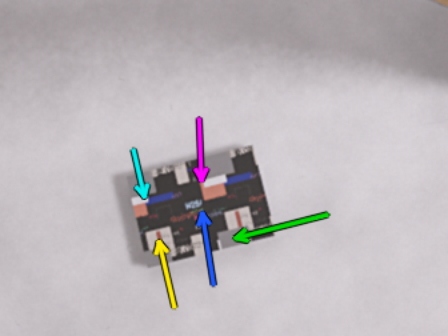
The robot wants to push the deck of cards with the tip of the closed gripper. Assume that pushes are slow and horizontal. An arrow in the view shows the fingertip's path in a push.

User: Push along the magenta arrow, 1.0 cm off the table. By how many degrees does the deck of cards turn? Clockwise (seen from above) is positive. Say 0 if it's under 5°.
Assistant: 0
